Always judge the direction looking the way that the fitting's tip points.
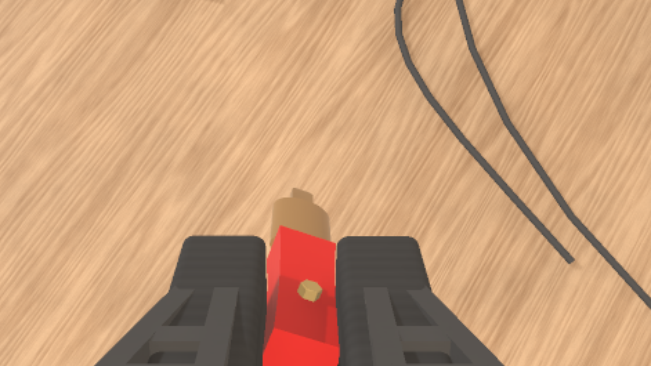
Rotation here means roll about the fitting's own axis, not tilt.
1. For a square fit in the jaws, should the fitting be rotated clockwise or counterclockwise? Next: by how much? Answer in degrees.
Counterclockwise, 20°
